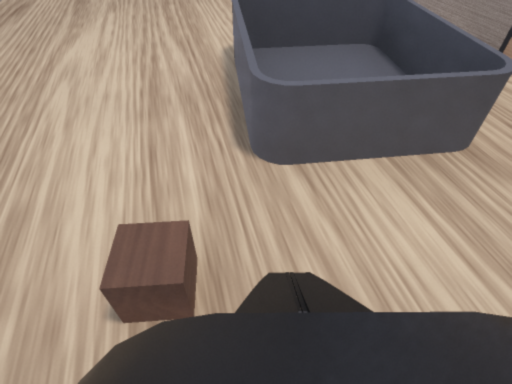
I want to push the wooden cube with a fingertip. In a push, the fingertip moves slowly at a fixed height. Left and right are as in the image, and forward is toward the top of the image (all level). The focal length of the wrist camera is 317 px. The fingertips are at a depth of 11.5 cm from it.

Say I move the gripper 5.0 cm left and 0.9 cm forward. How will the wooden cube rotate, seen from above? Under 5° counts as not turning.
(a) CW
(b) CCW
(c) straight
a
